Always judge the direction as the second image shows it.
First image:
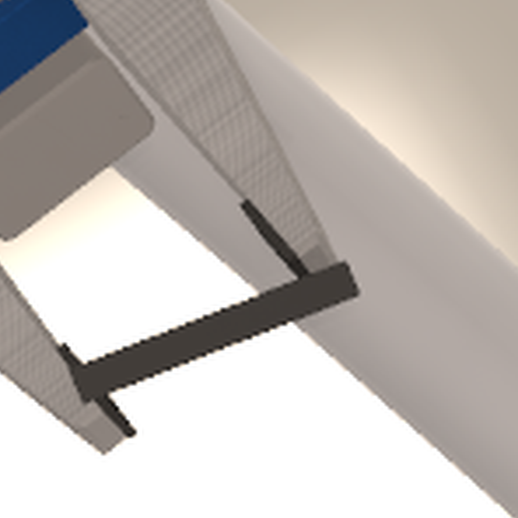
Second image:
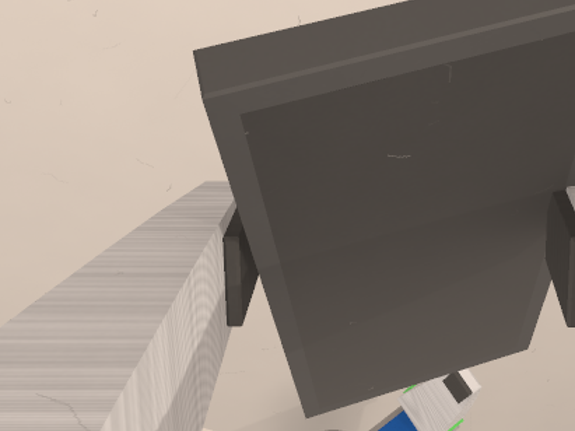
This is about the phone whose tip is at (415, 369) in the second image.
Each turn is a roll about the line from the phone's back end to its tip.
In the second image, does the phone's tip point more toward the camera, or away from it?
away
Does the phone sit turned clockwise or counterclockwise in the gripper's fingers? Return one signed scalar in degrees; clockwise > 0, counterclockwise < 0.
-17
